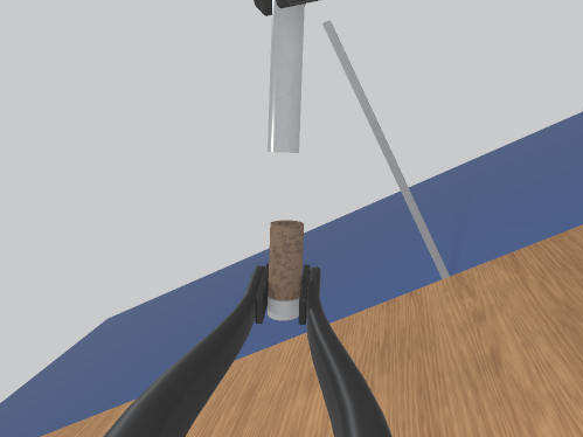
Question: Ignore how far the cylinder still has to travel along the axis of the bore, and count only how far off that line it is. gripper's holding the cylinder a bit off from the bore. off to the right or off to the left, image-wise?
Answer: to the left
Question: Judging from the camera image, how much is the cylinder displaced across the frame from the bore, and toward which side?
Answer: 1.3 mm toward the left
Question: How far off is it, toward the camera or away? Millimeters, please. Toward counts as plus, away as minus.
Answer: +54.7 mm
